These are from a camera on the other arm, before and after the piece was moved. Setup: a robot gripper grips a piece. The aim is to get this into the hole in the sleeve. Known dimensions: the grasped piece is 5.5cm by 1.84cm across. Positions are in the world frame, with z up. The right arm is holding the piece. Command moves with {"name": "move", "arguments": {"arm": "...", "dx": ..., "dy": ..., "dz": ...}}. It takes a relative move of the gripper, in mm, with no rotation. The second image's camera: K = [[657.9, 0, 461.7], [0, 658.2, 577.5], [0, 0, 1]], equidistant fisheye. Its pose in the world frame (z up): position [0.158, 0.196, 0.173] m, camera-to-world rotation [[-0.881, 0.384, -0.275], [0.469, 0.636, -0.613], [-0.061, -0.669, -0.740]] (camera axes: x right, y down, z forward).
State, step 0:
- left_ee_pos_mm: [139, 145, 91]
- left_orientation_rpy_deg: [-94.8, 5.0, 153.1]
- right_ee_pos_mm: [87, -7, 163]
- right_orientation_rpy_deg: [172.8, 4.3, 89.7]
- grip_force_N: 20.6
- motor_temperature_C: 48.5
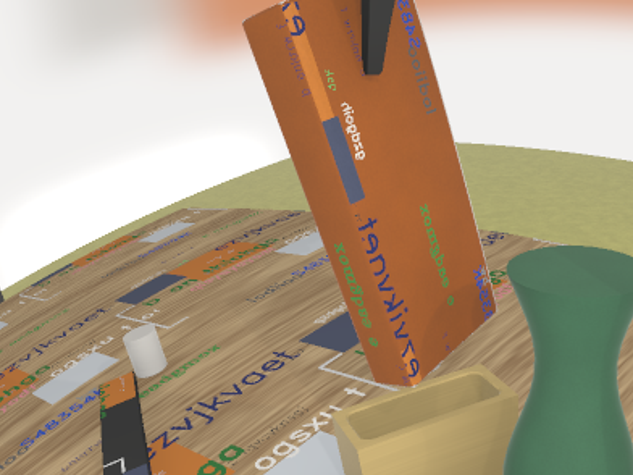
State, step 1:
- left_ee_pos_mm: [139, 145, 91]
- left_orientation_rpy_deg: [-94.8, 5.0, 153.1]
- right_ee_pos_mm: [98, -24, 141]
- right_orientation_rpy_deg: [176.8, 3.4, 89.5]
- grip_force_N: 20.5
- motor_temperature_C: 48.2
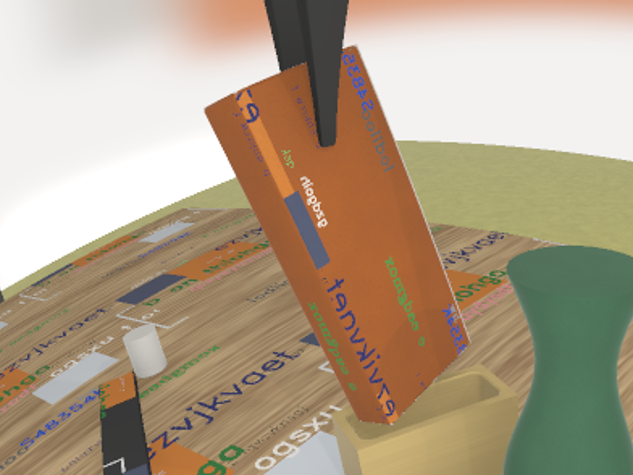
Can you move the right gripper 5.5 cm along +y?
{"name": "move", "arguments": {"arm": "right", "dx": 0, "dy": 55, "dz": 0}}
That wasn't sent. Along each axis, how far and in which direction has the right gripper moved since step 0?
[11, -17, -22]
